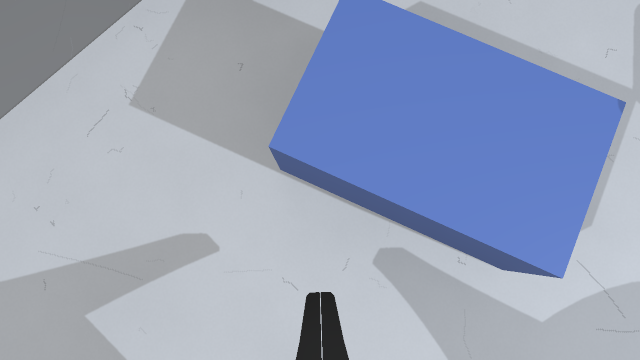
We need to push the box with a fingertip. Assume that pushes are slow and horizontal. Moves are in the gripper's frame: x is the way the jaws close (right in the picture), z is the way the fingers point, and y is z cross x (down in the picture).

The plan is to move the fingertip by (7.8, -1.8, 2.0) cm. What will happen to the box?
It slides, and turns counterclockwise by about 25° (seen from above).

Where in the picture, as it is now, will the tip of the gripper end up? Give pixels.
(601, 186)

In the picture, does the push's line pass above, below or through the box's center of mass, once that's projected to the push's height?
Below it

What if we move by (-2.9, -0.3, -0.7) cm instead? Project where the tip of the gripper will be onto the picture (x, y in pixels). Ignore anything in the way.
(201, 316)
